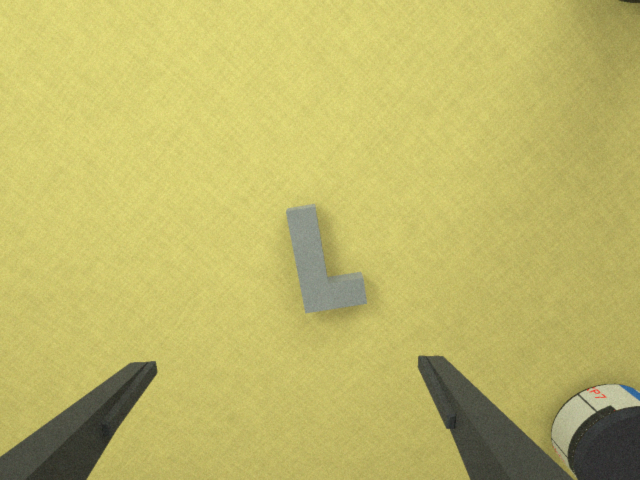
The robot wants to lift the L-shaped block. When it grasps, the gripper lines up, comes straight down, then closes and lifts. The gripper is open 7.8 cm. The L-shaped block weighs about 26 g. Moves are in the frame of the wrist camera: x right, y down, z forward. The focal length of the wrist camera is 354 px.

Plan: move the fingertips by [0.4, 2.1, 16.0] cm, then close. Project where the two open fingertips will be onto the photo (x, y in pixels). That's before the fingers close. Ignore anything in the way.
[260, 318] and [363, 316]

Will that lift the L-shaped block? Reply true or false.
false
